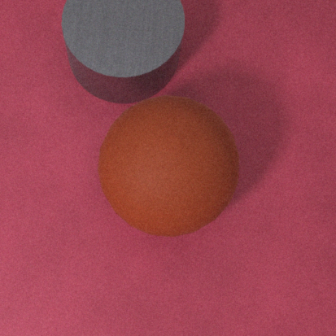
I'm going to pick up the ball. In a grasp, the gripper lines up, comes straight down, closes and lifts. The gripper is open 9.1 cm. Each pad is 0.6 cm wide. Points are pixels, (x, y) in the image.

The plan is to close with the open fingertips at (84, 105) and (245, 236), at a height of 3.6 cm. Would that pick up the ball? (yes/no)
yes
